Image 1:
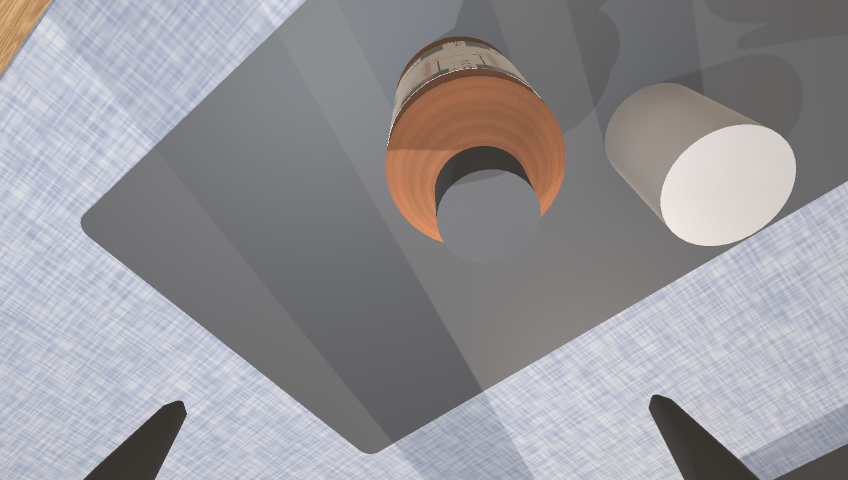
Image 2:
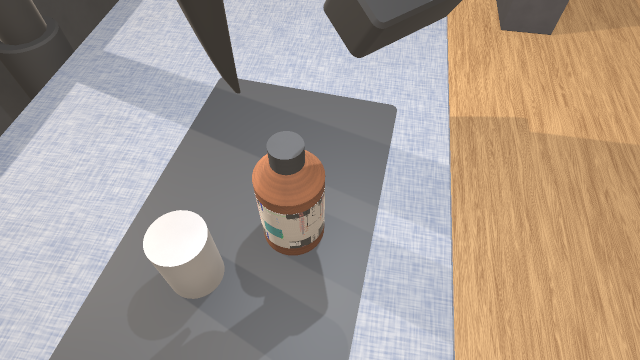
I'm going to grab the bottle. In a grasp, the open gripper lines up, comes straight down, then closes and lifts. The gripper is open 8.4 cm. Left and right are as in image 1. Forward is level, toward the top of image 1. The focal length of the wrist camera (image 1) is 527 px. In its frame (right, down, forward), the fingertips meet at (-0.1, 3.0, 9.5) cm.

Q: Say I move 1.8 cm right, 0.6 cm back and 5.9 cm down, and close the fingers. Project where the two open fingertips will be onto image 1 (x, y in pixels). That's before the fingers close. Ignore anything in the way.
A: (334, 265) and (629, 261)

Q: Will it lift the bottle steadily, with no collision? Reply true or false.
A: false
